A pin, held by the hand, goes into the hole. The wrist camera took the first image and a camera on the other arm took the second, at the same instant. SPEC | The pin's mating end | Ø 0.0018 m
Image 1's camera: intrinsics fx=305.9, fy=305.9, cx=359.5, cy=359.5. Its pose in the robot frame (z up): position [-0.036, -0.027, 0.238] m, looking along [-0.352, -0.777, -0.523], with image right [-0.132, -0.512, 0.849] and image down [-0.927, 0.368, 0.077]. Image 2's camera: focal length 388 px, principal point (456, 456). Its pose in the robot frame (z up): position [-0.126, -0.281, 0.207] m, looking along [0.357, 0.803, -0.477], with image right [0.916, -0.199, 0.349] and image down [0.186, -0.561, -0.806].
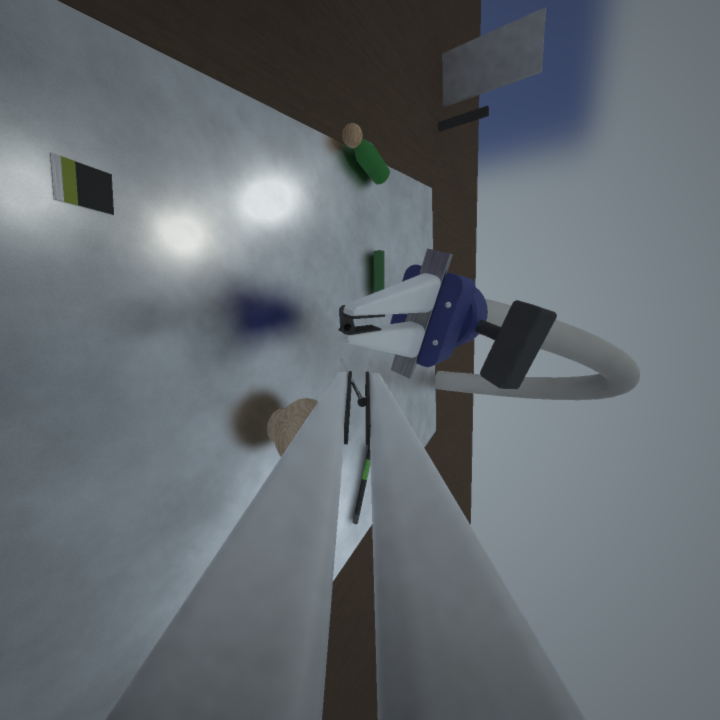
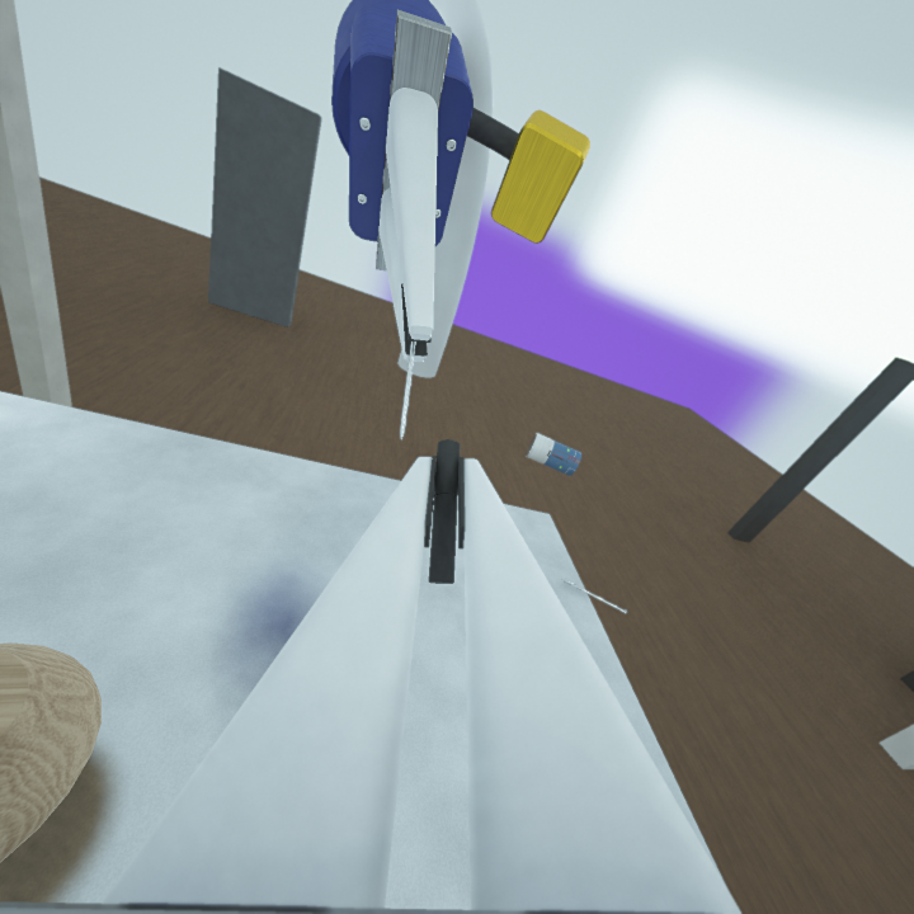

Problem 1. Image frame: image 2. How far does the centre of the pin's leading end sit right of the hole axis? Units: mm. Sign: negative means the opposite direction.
-17.6
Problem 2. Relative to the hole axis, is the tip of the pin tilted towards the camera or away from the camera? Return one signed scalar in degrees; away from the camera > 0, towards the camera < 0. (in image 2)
8
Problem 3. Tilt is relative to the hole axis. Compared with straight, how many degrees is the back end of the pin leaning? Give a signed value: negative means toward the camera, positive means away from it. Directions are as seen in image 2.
-8°
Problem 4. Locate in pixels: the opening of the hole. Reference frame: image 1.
(347, 327)
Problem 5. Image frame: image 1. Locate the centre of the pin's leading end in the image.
(340, 357)
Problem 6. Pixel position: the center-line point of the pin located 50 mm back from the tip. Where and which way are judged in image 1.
(359, 395)
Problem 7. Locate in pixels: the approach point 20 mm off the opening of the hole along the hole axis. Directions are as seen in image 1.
(349, 337)
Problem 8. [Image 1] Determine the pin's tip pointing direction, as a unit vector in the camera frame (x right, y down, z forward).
[-0.22, -0.33, 0.92]
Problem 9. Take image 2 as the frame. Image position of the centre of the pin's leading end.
(401, 439)
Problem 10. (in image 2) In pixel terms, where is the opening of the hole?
(448, 443)
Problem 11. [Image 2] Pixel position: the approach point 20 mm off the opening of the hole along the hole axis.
(451, 396)
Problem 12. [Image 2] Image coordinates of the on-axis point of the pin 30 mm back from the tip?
(410, 365)
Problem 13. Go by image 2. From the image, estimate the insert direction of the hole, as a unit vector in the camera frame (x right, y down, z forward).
[-0.04, 0.93, -0.37]
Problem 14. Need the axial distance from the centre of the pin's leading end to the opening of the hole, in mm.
0.7 mm
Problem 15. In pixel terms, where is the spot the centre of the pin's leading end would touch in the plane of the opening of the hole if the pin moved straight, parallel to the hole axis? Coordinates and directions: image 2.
(401, 441)
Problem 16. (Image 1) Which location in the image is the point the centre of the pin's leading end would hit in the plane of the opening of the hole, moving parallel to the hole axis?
(340, 357)
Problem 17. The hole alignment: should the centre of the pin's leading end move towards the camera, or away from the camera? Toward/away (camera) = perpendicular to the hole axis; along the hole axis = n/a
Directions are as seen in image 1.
Towards
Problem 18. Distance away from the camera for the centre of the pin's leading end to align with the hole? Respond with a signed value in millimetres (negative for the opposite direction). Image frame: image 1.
-16.7
